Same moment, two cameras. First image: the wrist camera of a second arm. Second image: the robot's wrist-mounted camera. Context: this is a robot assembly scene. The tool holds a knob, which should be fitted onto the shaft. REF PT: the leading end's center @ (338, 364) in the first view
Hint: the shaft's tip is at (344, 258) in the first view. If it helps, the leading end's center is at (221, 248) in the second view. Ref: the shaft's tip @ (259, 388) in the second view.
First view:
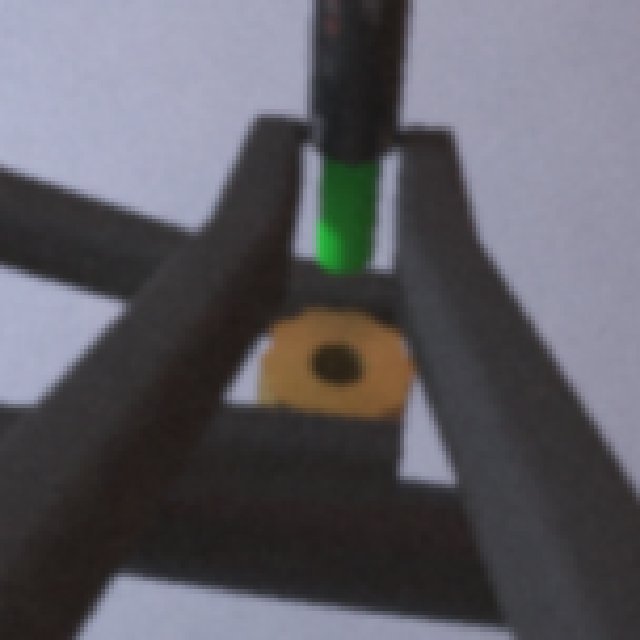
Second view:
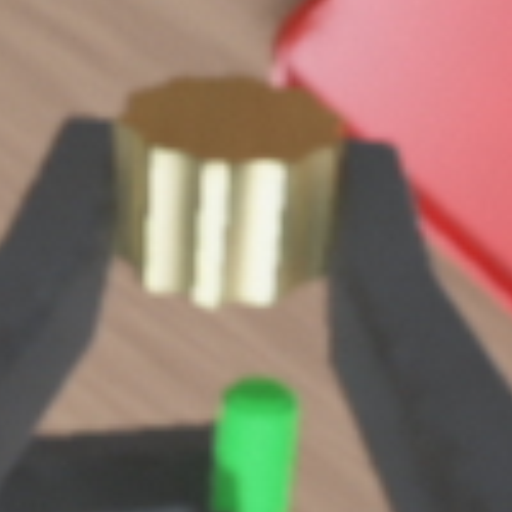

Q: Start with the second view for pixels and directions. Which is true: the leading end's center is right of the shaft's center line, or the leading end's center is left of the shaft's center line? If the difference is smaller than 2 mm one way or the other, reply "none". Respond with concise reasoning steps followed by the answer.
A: Leading end at (221, 248), shaft at (259, 388)
Gap along the axis ≈ 14.7 mm
Pushed straight on, it lands at (210, 383)
Its miss has a component of 49.4 px left
Scale that way ≈ 10.18 px/mm
Offset = 49.4 / 10.18 = 4.9 mm
Answer: left
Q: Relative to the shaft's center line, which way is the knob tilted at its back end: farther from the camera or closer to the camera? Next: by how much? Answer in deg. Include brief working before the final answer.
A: If it were straight, the knob would be seen about 65° from end-on
It's seen about 62° from end-on
Its back end leans 65 - 62 = 3° closer to the camera, so its leading end points farther from the camera
Answer: 3° closer
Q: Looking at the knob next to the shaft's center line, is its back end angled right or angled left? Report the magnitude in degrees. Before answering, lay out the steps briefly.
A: Leading end at (221, 248)
10 mm back along its center line: (228, 152)
If it were straight, that would be at (228, 150)
The difference has a component of 0.0 px left
At about 10.91 px/mm, that's 0.0 / 10.91 = 0.0 mm
Its back end leans asin(0.0 / 10) = 0° that way
Answer: 0°
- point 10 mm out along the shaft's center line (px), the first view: (341, 313)
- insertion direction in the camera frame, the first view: [0.00, -0.73, -0.68]
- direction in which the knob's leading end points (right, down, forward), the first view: [0.06, -0.73, -0.68]
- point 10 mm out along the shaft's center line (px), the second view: (268, 298)
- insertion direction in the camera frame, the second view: [-0.04, 0.90, 0.43]
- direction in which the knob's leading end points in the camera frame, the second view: [-0.04, 0.87, 0.48]
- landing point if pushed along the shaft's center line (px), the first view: (343, 285)
